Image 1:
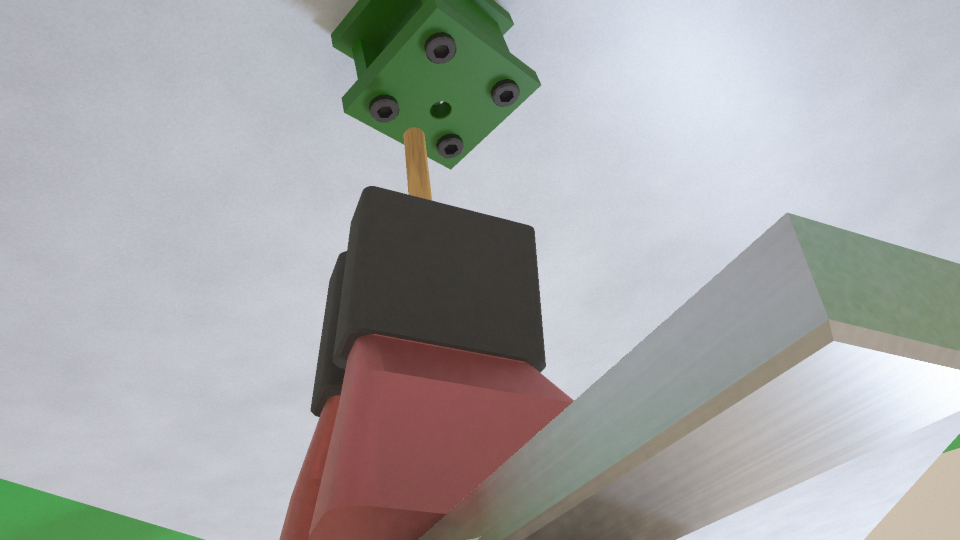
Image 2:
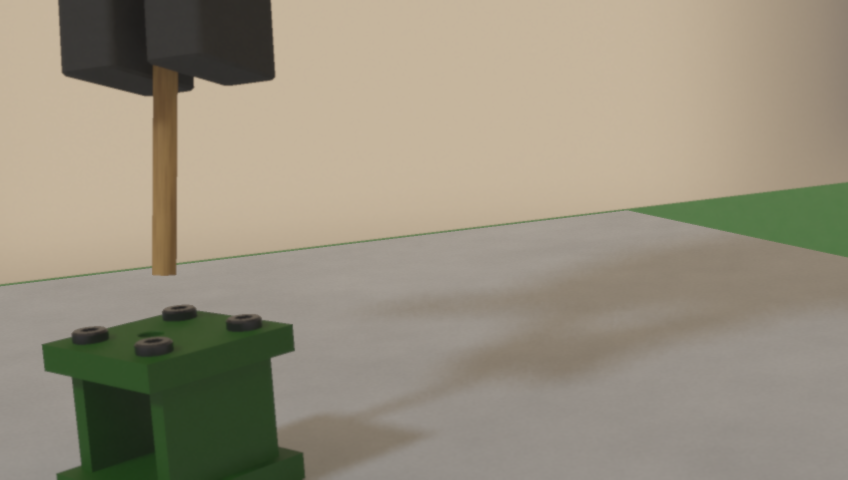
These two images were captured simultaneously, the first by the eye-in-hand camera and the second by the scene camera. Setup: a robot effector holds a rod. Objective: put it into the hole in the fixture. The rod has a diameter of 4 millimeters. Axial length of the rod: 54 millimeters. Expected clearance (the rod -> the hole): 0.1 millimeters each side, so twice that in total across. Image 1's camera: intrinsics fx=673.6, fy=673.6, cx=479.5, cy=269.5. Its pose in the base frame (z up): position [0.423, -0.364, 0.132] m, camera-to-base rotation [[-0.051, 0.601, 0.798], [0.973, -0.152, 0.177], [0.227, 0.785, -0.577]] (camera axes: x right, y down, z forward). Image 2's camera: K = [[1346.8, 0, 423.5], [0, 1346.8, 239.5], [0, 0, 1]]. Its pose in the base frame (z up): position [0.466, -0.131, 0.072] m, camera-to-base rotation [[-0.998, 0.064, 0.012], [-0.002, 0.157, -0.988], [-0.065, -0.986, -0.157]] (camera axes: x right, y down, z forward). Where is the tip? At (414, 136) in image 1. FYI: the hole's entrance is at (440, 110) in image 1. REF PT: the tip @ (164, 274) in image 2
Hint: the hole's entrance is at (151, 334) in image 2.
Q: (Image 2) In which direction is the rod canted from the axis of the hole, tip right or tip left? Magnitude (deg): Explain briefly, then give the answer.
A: Tip at (164, 274)
30 mm back along its center line: (165, 92)
If it were straight, that would be at (146, 92)
The difference has a component of 18.8 px right
At about 6.25 px/mm, that's 18.8 / 6.25 = 3.0 mm
Its tail end leans asin(3.0 / 30) = 6° that way, so its tip points left
=> 6 degrees left
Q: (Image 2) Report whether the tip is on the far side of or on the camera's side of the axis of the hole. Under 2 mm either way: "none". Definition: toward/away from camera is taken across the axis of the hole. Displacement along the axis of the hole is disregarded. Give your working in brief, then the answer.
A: Image 2: tip at (164, 274), hole at (151, 334)
Image 1: tip at (414, 136), hole at (440, 110)
Let g be the gap along the axis, d the offset away from image 2's camera, and s the offset to the right in image 2
s ≈ 3.0 mm
In image 2 it looks 9.5 mm out along the axis: 0.98 g + 0.21 d = 9.5
In image 1 it looks -6.3 mm across the axis (right is positive): -1.0 d + 0.02 s = -6.3
Solving: g = 8.3 mm, d = 6.4 mm
=> far side
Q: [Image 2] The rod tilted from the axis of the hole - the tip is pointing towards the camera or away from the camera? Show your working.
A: If it were straight, the rod would be seen about 80° from end-on
It's seen about 85° from end-on
Its tail end leans 85 - 80 = 5° away from the camera, so its tip points towards the camera
=> towards
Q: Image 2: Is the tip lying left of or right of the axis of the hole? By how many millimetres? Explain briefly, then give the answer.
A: Tip at (164, 274), hole at (151, 334)
Gap along the axis ≈ 8.4 mm
Pushed straight in, it lands at (169, 324)
Its miss has a component of 18.9 px right
Scale that way ≈ 6.23 px/mm
Offset = 18.9 / 6.23 = 3.0 mm
=> 3.0 mm right
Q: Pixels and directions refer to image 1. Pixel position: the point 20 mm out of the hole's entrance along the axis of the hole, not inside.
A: (461, 180)
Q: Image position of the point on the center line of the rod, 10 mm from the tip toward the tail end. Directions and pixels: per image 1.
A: (417, 169)
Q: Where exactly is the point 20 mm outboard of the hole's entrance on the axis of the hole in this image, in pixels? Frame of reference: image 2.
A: (138, 211)
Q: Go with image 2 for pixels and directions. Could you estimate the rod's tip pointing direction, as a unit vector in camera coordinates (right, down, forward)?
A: [-0.02, 1.00, 0.05]
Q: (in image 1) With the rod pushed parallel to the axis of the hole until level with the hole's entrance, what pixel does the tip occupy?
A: (406, 107)
